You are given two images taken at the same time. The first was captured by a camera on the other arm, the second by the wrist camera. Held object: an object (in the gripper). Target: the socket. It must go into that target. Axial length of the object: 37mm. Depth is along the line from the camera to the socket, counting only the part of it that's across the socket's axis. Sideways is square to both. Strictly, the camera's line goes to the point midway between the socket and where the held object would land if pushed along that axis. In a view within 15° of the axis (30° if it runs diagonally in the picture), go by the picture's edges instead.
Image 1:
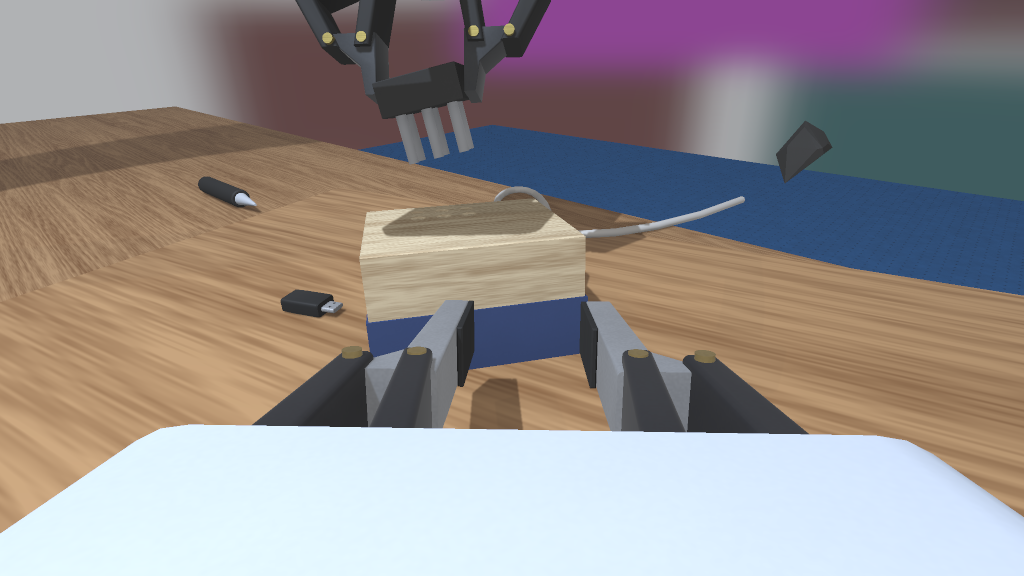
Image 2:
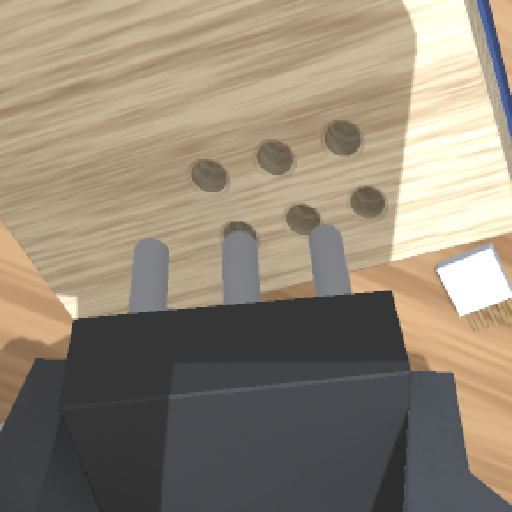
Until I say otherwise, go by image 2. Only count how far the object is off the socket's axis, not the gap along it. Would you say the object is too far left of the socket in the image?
Yes

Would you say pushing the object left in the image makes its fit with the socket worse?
Yes

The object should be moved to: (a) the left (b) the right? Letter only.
b

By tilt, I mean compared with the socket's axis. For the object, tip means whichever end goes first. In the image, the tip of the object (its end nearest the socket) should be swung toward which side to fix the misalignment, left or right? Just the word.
right

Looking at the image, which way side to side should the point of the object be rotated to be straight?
Right

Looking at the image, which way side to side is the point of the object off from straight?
Left

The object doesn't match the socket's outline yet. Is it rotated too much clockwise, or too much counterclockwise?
It's rotated too much clockwise.
